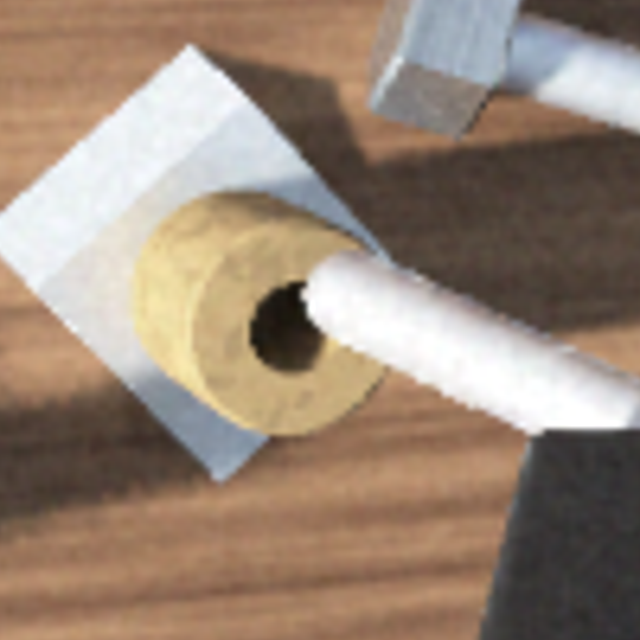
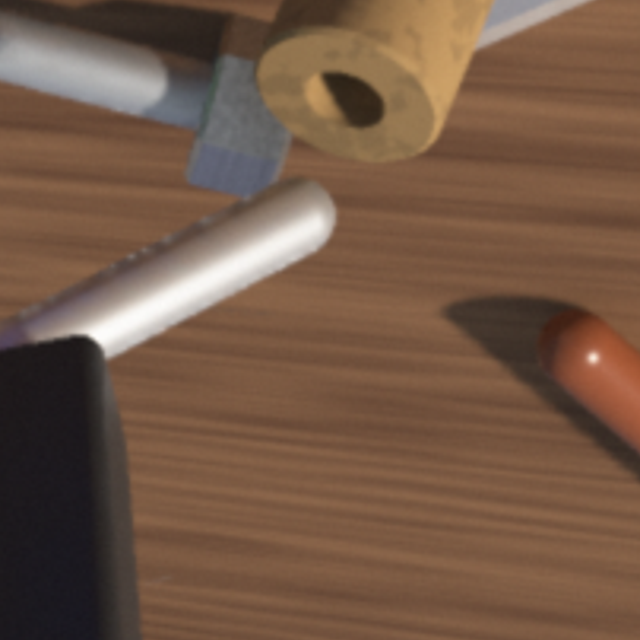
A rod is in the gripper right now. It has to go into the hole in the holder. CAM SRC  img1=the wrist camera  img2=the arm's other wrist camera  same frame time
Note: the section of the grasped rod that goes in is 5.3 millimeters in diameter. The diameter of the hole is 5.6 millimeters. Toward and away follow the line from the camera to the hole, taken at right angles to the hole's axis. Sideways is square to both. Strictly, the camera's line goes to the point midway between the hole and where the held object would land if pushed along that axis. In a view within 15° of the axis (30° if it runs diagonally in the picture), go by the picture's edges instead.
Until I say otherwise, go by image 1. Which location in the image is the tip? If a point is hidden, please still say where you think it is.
(319, 280)
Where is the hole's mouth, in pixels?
(295, 328)
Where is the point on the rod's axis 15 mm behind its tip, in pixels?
(513, 371)
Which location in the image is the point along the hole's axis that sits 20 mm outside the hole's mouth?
(398, 390)
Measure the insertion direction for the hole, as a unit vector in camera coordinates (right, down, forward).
[-0.47, -0.09, 0.88]
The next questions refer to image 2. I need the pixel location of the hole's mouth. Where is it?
(345, 100)
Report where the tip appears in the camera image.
(324, 201)
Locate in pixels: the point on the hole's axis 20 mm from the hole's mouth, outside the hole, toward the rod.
(241, 337)
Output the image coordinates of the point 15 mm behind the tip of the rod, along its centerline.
(147, 292)
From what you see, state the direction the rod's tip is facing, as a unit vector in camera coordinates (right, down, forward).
[0.83, -0.43, 0.36]
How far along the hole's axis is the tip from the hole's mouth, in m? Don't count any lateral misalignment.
0.006 m
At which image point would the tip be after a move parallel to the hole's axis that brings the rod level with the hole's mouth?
(352, 137)
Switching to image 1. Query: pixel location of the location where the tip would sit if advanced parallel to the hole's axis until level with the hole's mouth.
(292, 265)
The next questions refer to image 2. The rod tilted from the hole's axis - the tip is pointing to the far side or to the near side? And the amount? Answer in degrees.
5° to the far side
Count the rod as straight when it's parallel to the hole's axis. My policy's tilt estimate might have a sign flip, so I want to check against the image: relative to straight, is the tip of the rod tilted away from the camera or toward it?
The tip is tilted away from the camera.
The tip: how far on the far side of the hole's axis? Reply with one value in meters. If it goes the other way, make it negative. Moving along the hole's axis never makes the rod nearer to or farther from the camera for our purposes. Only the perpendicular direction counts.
0.004
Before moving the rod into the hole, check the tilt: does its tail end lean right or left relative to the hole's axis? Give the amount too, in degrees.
33° left
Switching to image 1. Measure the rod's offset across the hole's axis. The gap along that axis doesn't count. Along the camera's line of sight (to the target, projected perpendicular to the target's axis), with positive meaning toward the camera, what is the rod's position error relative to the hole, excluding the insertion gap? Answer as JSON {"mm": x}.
{"mm": 2}
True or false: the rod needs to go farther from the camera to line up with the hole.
True
